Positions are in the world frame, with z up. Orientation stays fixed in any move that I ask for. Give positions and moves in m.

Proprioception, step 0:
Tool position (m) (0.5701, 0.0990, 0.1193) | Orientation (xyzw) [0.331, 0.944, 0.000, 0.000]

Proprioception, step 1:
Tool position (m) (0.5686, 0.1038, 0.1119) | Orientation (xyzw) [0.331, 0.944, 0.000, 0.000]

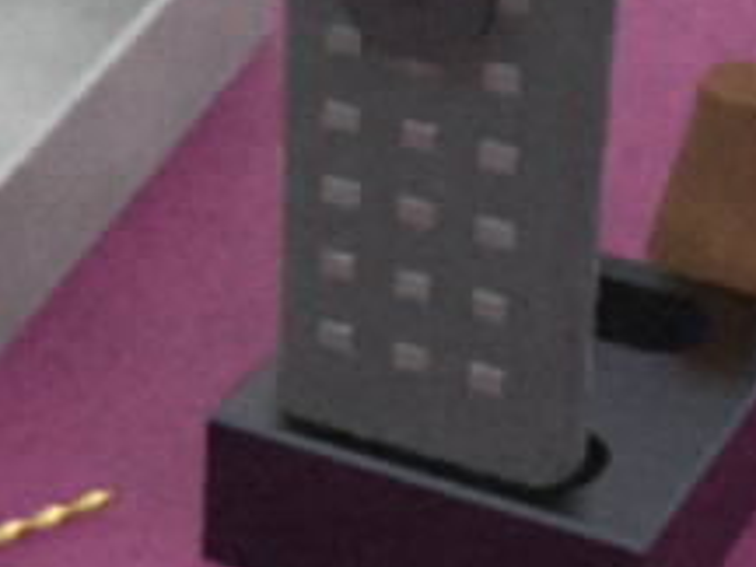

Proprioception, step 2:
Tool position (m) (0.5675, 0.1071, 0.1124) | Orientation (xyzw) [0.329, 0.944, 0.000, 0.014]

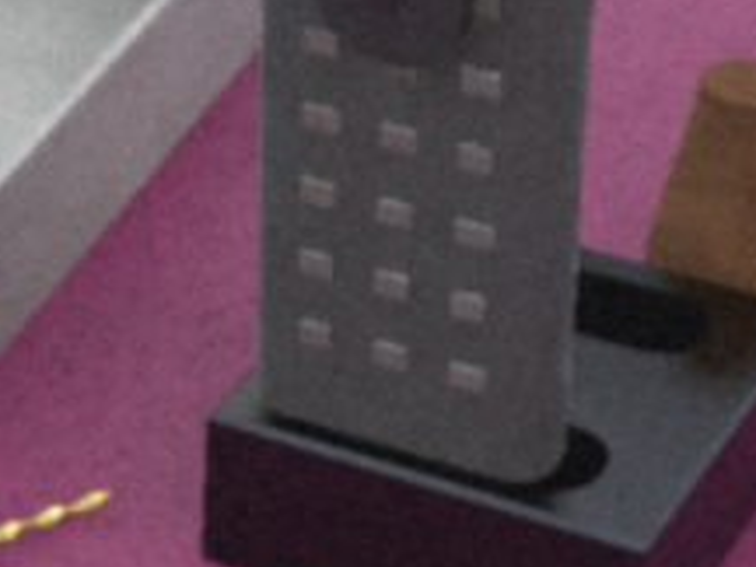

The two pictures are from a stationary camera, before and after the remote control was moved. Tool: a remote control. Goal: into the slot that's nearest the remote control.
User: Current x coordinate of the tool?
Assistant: 0.5675
